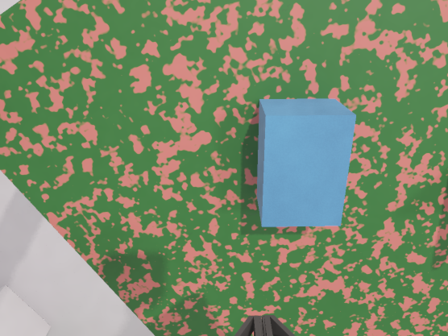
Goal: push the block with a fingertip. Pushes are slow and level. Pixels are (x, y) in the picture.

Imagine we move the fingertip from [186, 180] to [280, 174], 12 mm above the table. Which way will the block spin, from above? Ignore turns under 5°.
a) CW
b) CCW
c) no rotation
b

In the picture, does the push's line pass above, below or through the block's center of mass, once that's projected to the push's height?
Below it

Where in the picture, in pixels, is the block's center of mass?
[299, 161]

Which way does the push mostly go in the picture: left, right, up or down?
right
